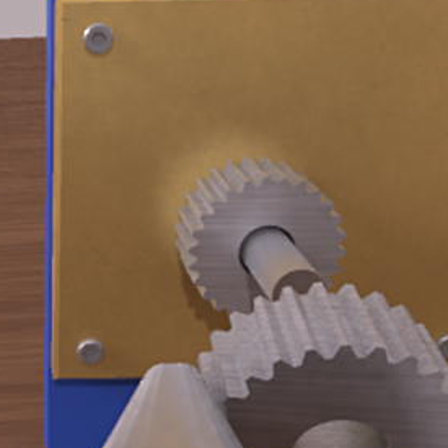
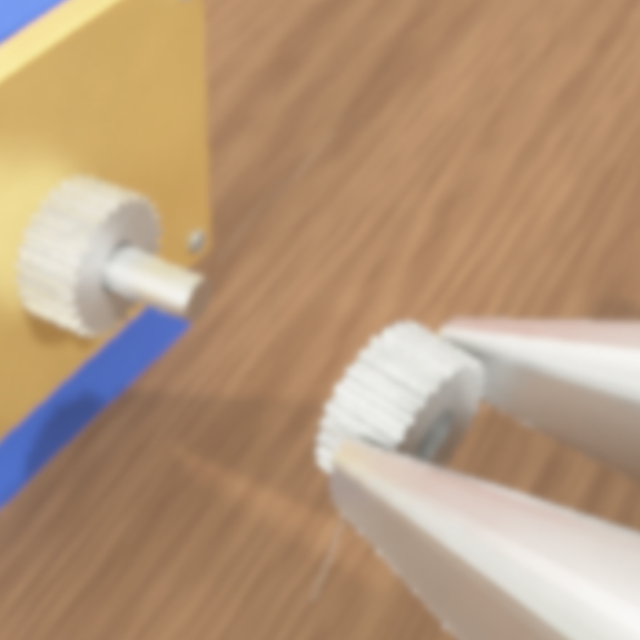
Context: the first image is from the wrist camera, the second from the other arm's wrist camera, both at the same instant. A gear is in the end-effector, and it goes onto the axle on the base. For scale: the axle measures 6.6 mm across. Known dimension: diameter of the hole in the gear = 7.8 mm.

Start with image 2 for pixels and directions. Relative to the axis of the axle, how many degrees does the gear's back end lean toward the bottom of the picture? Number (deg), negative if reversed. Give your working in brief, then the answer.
Leading end at [369, 396]
10 mm back along its center line: [434, 436]
If it were straight, that would be at [440, 426]
The difference has a component of 11.3 px toward the bottom of the picture
At about 8.19 px/mm, that's 11.3 / 8.19 = 1.4 mm
Its back end leans asin(1.4 / 10) = 8° that way, so its leading end points toward the top of the picture
=> 8
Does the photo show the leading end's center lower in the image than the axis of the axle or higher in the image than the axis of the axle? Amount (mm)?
Lower, 2.8 mm
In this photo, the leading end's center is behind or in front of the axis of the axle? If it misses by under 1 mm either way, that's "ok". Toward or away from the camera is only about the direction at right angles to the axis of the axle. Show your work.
Image 2: leading end at [369, 396], axle at [198, 300]
Image 1: leading end at [314, 388], axle at [299, 294]
Let g be the gap along the axis, d the offset away from image 2's camera, and s the offset downward in image 2
s ≈ 2.8 mm
In image 2 it looks 24.1 mm out along the axis: 0.89 g + 0.46 d = 24.1
In image 1 it looks 7.4 mm out along the axis: 0.5 g + 0.86 d + 0.09 s = 7.4
Solving: g = 32.6 mm, d = -10.6 mm
=> In front
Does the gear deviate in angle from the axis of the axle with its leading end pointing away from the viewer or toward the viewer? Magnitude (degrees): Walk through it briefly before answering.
Leading end at [369, 396]
10 mm back along its center line: [434, 436]
If it were straight, that would be at [440, 426]
The difference has a component of 0.5 px toward the viewer
At about 2.57 px/mm, that's 0.5 / 2.57 = 0.2 mm
Its back end leans asin(0.2 / 10) = 1° that way, so its leading end points away from the viewer
=> Away, 1 degree
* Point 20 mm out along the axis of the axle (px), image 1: [360, 374]
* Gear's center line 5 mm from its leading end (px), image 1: [326, 422]
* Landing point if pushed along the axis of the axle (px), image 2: [156, 305]
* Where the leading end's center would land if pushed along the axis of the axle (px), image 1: [225, 252]
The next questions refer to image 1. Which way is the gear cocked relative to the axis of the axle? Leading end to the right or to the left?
Right
